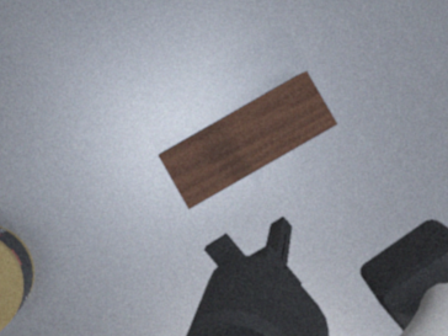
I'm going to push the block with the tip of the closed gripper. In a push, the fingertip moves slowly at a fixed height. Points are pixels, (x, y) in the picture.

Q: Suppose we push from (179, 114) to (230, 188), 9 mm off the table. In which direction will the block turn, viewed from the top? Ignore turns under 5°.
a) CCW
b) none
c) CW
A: a
